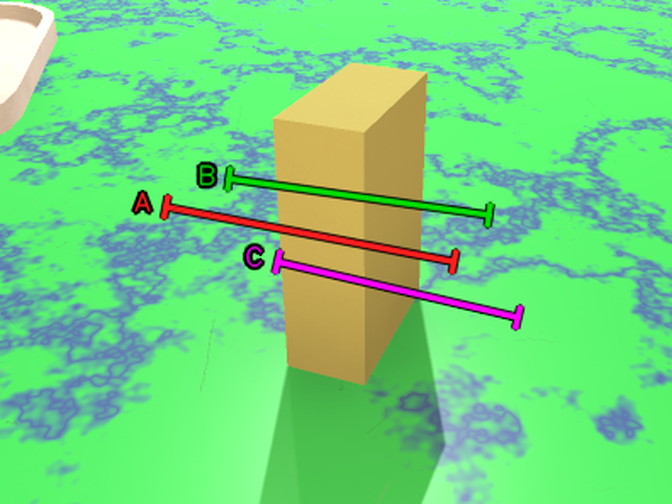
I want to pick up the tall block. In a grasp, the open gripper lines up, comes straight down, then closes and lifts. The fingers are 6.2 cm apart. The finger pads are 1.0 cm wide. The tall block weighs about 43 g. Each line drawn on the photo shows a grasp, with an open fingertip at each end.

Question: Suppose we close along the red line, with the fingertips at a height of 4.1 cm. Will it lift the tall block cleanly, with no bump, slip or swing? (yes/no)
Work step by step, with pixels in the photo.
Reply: Open fingertips: (165, 207) and (454, 261)
Way in: clear.
Between the pads: nothing. They close 0.2 cm to the side of it.
Answer: no
